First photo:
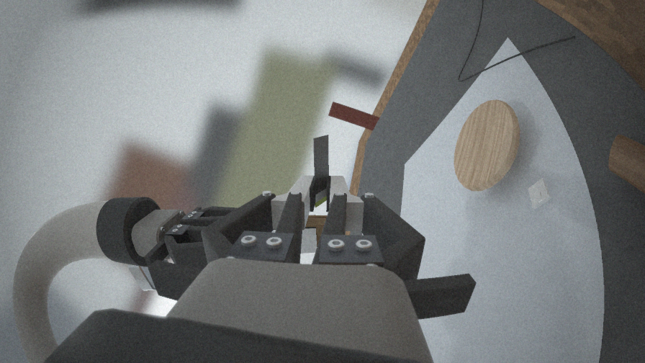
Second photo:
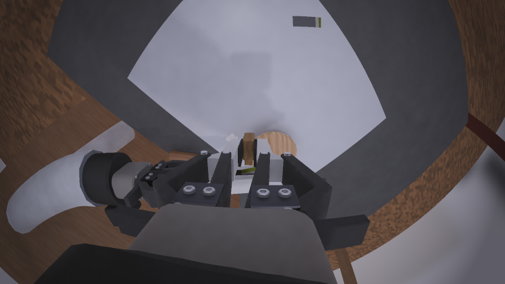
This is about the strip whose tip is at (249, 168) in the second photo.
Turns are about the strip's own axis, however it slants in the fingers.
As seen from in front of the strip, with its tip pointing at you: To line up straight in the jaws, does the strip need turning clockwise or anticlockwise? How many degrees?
29.8° clockwise
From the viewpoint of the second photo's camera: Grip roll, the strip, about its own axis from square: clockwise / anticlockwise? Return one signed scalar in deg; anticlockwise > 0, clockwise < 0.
29.8
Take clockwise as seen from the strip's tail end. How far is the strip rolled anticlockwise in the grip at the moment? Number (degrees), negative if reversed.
-29.8
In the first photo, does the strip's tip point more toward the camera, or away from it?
Away
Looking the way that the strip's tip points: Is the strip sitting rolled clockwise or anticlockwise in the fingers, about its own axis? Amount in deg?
29.8° clockwise
